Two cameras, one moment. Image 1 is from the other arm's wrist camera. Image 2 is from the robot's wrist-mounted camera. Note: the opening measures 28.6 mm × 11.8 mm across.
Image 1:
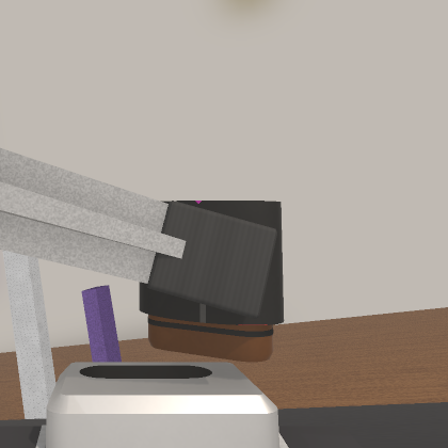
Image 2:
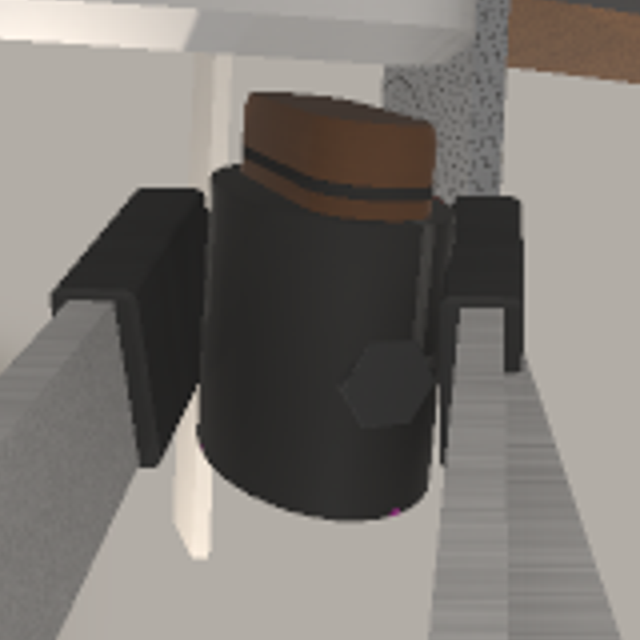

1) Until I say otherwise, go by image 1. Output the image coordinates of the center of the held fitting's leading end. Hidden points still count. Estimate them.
(207,350)
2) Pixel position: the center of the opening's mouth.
(145,371)
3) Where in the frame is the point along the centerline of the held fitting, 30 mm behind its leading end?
(206,211)
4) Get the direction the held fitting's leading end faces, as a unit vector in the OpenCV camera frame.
[-0.01, 0.99, -0.11]
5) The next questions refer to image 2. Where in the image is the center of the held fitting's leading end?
(336,106)
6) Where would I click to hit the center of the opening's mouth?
(313,56)
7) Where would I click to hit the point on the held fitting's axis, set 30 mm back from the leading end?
(312,426)
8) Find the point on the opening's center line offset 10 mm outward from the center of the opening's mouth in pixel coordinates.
(309,188)
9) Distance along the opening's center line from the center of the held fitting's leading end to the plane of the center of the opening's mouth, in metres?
0.0044 m
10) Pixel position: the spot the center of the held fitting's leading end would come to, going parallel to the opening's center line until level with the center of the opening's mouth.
(338,56)
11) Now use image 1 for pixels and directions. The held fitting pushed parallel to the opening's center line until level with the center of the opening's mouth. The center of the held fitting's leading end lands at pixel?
(208,371)
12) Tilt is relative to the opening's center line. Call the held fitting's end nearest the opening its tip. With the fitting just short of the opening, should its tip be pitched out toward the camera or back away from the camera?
Out toward the camera
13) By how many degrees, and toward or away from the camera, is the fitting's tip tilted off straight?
3 degrees, away from the camera.
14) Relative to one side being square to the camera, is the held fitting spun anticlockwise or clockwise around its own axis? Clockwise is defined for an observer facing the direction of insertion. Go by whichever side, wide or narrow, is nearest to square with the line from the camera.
clockwise
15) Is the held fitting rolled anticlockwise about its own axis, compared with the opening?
no
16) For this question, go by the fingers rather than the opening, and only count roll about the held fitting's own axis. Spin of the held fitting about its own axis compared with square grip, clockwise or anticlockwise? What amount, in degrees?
clockwise, 30 degrees
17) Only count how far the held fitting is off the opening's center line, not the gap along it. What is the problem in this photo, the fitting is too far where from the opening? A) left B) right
B
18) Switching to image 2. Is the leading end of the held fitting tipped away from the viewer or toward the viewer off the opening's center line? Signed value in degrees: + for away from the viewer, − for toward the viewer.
-1
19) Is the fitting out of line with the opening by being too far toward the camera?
No
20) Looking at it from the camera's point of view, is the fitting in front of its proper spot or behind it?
behind
